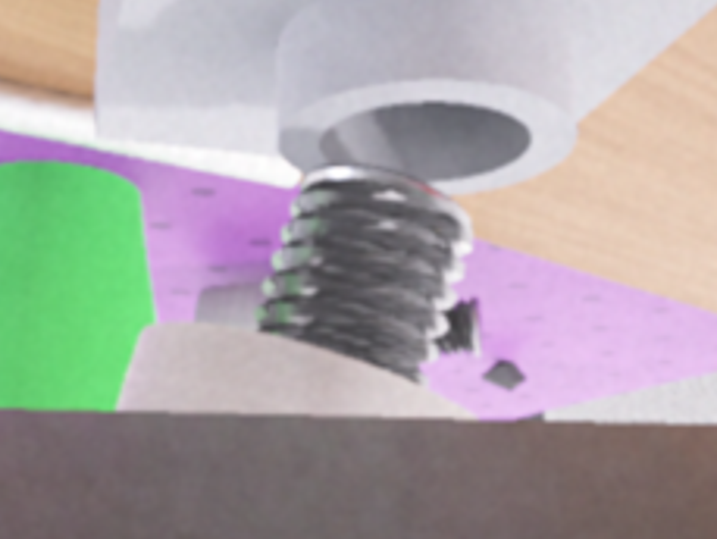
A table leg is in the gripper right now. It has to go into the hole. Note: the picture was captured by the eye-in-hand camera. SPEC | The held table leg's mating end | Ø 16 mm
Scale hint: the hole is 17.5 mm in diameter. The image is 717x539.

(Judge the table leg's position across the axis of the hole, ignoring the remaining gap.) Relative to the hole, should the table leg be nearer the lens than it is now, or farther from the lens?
Nearer
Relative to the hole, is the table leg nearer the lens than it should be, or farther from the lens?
Farther
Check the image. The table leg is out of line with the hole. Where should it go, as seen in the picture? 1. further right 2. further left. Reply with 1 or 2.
1
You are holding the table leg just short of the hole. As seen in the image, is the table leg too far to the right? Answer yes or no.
No
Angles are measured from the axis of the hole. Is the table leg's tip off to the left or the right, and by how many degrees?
The right, 17°
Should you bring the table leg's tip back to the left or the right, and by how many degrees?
The left, 17°
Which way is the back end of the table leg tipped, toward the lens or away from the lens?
Toward the lens
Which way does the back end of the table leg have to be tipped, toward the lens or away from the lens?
Away from the lens
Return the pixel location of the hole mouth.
(424,145)
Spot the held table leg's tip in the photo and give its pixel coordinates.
(388,204)
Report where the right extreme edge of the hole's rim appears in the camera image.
(531,143)
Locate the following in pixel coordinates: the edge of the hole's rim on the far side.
(423,183)
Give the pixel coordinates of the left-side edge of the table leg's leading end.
(308,183)
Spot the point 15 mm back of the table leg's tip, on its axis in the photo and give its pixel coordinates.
(334,365)
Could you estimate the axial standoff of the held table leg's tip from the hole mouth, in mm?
3.6 mm
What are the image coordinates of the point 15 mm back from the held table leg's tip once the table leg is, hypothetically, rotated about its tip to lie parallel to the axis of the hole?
(388,376)
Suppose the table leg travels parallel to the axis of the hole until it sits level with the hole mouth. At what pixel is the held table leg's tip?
(388,165)
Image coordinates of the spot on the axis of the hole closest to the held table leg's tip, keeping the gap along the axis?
(425,186)
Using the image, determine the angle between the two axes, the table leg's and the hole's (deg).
18 degrees
